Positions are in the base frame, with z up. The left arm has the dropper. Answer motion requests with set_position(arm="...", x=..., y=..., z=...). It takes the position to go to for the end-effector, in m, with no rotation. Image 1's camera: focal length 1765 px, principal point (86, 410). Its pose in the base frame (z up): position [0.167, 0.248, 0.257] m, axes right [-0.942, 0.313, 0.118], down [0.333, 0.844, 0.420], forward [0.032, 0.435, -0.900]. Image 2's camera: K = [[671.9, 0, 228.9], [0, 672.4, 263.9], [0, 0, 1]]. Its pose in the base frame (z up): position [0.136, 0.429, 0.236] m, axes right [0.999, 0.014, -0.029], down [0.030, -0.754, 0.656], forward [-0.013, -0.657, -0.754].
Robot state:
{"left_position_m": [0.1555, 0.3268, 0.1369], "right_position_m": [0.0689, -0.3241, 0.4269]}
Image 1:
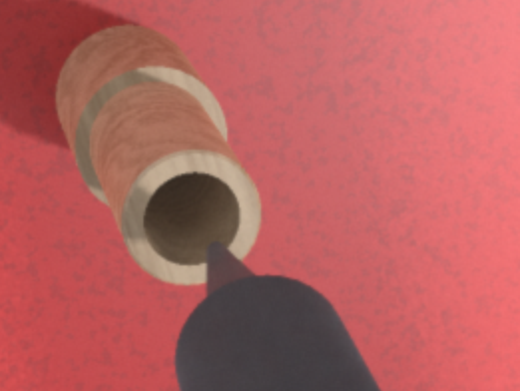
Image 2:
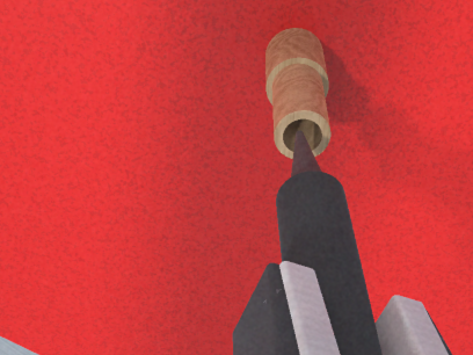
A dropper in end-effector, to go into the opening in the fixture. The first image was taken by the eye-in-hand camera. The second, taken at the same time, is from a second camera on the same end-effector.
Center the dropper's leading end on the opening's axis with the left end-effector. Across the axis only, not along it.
set_position(arm="left", x=0.1568, y=0.3236, z=0.1369)

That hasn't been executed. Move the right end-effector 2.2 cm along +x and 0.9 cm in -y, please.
set_position(arm="right", x=0.0909, y=-0.3331, z=0.4269)
